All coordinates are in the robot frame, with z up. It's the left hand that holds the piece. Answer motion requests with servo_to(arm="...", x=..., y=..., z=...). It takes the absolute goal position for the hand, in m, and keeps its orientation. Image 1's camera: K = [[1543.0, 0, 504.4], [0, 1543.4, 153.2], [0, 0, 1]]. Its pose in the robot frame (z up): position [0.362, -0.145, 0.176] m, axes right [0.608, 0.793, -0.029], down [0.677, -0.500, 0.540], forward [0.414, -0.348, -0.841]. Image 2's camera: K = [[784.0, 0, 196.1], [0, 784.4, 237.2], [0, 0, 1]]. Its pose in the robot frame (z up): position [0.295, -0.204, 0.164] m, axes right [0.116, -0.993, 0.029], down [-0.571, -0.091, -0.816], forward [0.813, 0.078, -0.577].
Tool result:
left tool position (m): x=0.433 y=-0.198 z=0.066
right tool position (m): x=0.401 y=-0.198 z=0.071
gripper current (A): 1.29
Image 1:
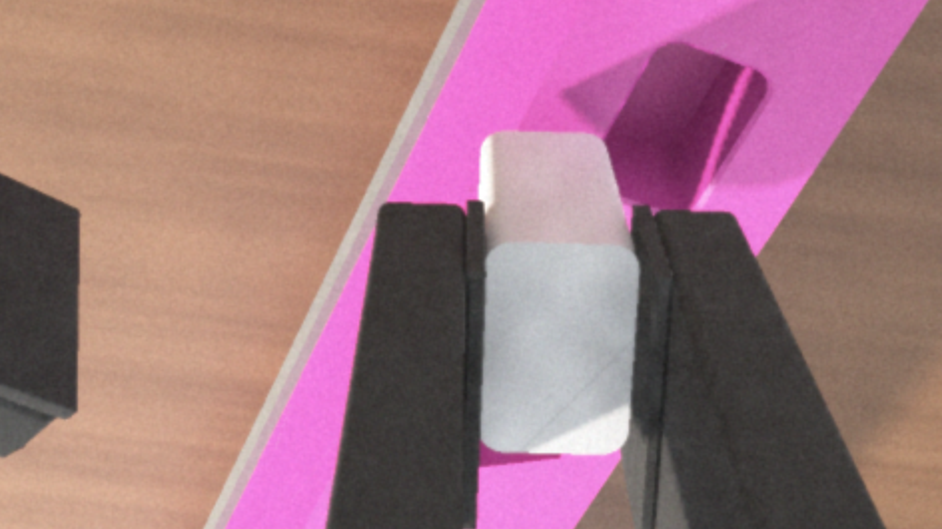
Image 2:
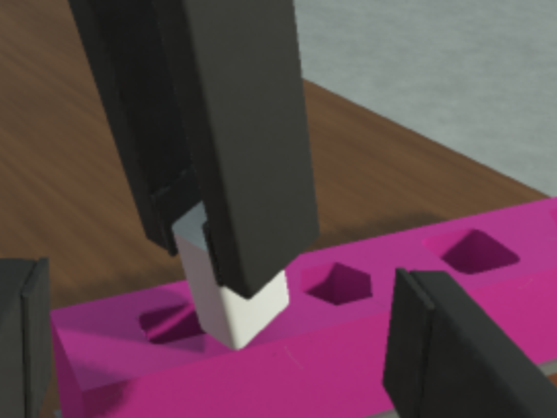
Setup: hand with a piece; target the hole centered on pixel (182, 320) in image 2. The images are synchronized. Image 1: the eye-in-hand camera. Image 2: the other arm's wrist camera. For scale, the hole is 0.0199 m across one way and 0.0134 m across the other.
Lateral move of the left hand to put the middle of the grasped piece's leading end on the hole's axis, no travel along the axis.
servo_to(arm="left", x=0.437, y=-0.182, z=0.065)
